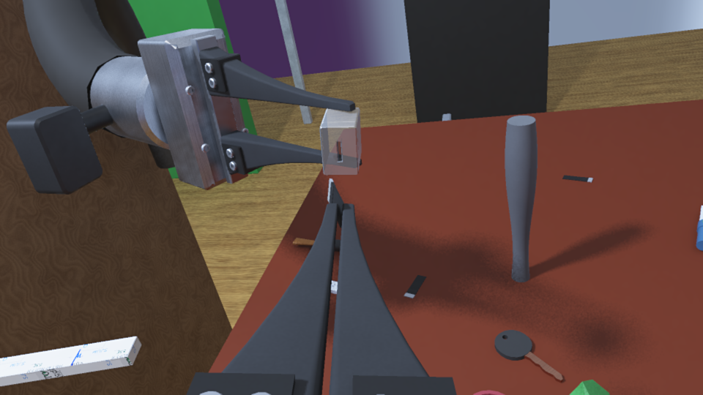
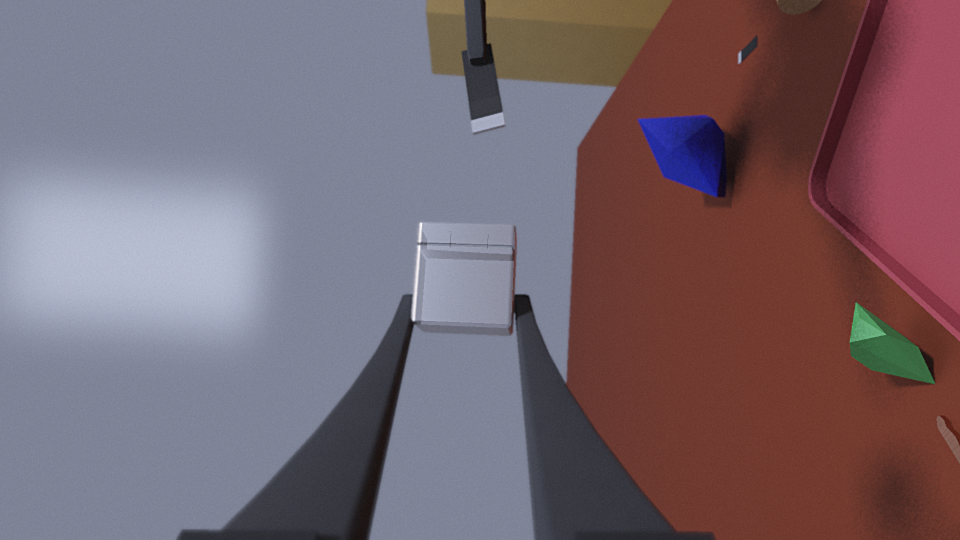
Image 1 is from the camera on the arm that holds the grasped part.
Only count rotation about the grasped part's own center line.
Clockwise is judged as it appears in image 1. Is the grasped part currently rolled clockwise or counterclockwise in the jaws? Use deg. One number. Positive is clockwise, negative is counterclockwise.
5
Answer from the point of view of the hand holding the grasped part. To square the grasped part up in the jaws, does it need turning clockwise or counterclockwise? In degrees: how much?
counterclockwise, 5°
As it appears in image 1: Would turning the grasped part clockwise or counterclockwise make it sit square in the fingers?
counterclockwise
